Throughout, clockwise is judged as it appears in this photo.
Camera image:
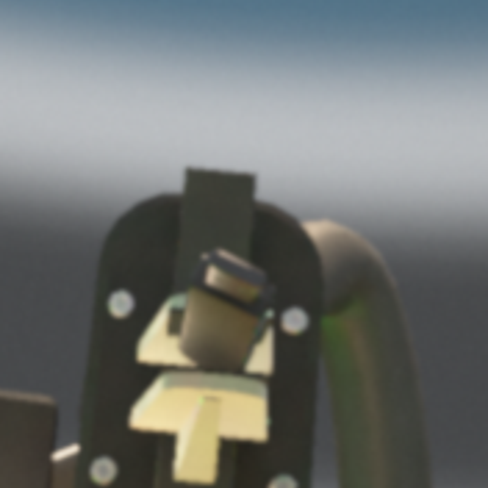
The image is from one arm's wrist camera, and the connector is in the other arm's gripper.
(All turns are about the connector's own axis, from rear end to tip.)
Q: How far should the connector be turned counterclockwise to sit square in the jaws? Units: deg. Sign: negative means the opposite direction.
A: 22

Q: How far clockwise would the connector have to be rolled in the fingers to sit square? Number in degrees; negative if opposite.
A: -22
